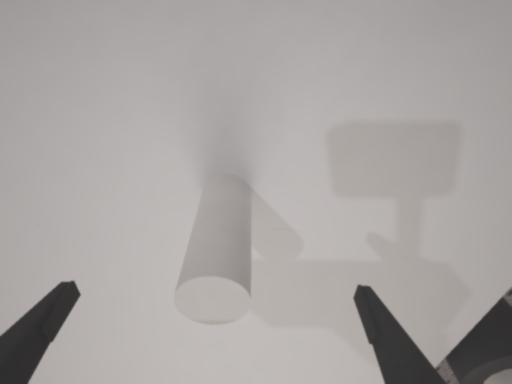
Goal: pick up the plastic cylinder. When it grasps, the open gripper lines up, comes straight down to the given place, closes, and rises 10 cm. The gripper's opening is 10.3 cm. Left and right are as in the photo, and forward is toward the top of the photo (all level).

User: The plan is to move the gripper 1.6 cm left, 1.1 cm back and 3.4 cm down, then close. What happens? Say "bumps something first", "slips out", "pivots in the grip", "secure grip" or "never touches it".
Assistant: secure grip

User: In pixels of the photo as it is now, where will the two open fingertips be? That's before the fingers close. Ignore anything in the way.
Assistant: [88, 245] and [297, 249]

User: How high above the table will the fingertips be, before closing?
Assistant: 4.9 cm

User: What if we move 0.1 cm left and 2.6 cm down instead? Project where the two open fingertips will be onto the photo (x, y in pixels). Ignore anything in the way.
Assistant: [107, 238] and [335, 242]

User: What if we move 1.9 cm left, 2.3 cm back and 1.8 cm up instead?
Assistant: [21, 370] and [307, 371]

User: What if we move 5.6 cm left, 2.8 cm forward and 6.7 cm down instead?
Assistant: [17, 144] and [219, 150]

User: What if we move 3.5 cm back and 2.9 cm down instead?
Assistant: [130, 285] and [325, 287]

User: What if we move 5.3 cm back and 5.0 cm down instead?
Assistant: [149, 277] and [314, 279]

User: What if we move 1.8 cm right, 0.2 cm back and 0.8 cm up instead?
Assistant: [119, 309] and [410, 312]

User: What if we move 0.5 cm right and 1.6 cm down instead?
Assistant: [110, 254] and [355, 258]
